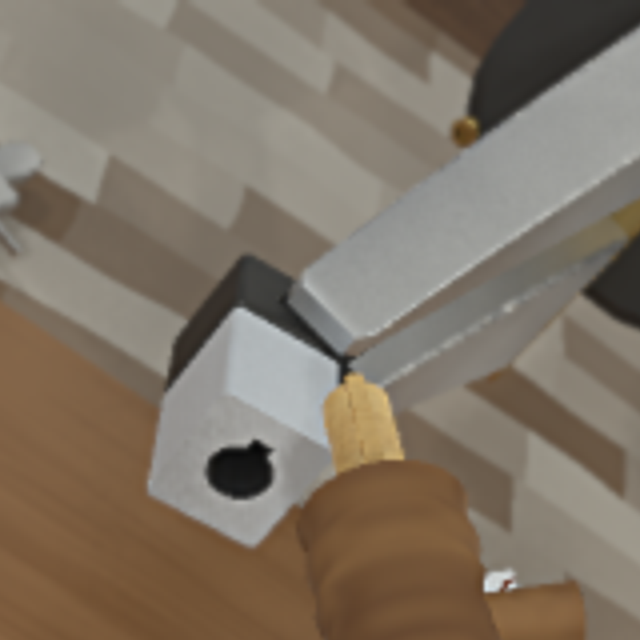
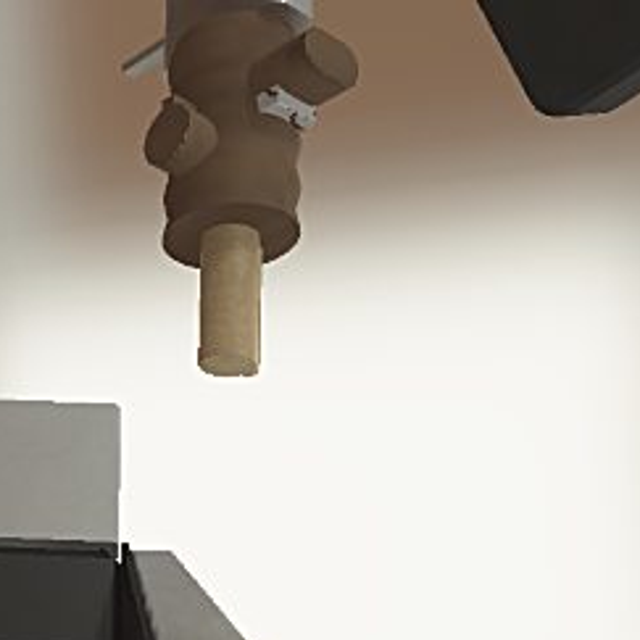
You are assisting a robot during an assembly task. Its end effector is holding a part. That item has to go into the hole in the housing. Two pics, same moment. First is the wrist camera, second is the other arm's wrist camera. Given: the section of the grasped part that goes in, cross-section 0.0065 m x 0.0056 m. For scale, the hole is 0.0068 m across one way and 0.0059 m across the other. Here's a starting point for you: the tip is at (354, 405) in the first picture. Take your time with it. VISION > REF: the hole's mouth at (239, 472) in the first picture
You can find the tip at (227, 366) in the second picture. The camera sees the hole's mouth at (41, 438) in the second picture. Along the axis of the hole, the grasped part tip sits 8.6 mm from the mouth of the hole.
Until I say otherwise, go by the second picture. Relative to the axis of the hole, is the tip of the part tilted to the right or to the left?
Left
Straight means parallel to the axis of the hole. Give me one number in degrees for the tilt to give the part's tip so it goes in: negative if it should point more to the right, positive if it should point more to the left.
-2°
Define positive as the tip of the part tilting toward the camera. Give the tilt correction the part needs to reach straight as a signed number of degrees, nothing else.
13
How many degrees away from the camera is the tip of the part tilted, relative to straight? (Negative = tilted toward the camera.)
13°
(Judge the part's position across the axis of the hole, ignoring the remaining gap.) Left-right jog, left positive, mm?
17.4 mm
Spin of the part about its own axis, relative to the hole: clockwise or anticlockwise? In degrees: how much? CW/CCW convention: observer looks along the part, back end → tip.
Anticlockwise, 38°
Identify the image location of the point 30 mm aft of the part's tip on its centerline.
(233, 87)
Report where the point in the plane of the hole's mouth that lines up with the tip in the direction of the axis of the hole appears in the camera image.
(229, 441)
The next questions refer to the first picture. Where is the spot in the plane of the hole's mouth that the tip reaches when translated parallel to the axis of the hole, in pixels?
(357, 348)
